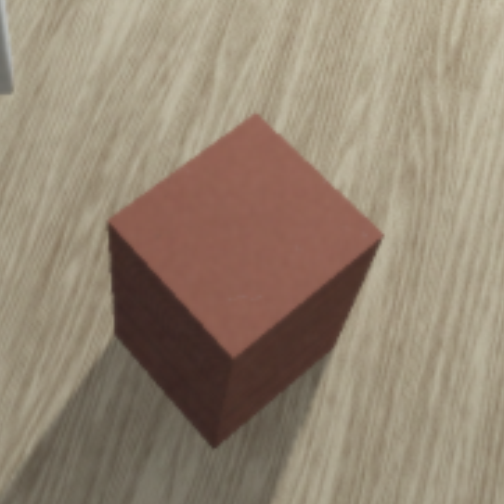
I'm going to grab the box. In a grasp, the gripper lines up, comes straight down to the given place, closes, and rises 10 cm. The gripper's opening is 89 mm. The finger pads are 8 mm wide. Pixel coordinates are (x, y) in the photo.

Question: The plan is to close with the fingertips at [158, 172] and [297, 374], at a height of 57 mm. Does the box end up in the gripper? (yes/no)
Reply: yes
